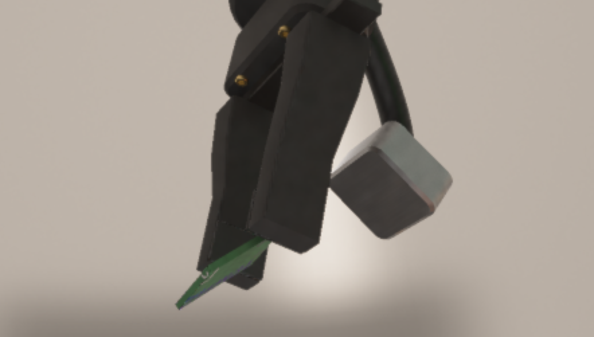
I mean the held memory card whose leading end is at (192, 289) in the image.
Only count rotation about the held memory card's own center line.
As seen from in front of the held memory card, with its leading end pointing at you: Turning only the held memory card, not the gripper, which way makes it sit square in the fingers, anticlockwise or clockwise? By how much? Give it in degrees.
Clockwise, 8°

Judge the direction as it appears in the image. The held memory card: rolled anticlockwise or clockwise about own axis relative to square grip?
Anticlockwise
